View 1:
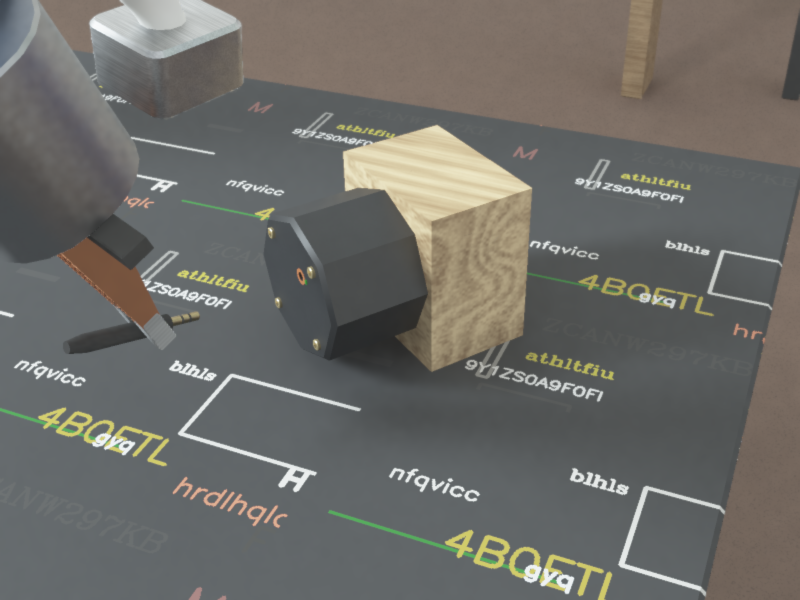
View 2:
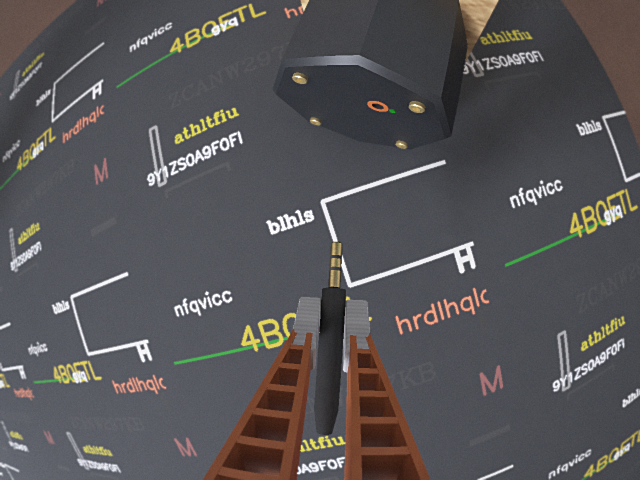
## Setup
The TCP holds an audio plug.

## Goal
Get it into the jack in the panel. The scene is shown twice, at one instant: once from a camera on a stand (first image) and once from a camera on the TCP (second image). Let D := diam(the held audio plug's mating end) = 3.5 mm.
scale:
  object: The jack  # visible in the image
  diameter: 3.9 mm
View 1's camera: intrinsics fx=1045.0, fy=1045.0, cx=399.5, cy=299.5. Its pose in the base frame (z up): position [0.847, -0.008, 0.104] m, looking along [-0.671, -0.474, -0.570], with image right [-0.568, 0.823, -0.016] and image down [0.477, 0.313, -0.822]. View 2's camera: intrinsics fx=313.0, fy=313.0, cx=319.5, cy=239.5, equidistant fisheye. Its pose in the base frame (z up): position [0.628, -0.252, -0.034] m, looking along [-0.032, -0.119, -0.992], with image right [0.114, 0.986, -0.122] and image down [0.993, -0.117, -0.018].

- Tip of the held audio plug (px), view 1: [197, 315]
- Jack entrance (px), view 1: [300, 276]
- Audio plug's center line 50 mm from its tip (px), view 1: [81, 344]
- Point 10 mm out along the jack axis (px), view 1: [278, 284]
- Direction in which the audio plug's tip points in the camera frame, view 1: [0.66, -0.19, 0.72]
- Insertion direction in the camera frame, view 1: [0.85, -0.31, 0.42]
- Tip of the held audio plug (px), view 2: [336, 242]
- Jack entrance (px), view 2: [377, 106]
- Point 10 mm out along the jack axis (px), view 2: [369, 134]
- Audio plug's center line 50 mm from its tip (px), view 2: [325, 413]
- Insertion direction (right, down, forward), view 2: [0.30, -0.95, -0.02]
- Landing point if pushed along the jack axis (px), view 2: [377, 108]
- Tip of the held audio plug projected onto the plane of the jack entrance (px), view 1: [301, 280]
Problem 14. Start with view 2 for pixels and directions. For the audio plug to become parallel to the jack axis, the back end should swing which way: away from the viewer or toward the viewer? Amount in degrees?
Away, 17.2°
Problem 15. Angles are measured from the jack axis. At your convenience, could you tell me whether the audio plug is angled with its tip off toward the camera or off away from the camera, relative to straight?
Away
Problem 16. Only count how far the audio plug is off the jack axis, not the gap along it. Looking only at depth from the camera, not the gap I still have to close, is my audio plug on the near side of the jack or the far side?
It's on the far side.
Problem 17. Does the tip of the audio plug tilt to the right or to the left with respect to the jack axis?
Left
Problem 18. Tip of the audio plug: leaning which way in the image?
Left
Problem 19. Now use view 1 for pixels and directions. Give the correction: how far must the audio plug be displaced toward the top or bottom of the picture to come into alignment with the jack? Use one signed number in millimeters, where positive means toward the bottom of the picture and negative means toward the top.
-1.6 mm
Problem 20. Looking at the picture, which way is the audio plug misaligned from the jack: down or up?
Down
